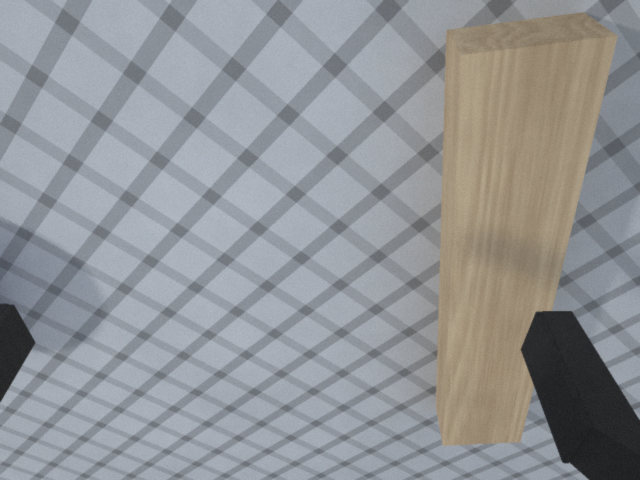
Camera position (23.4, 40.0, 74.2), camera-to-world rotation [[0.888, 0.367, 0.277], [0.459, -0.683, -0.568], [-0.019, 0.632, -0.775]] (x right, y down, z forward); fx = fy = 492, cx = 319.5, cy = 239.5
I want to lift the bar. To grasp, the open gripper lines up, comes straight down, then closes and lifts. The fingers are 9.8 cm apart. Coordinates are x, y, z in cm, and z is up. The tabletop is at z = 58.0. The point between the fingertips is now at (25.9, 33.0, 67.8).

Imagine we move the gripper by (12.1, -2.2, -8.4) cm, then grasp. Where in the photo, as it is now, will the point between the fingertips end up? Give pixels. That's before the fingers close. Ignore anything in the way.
(535, 294)

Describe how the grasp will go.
It's held firmly, and lifts cleanly.

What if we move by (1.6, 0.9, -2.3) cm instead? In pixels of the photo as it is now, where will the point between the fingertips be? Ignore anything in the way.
(363, 249)

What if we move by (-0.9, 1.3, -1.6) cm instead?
(268, 214)

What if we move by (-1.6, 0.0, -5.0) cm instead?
(236, 162)
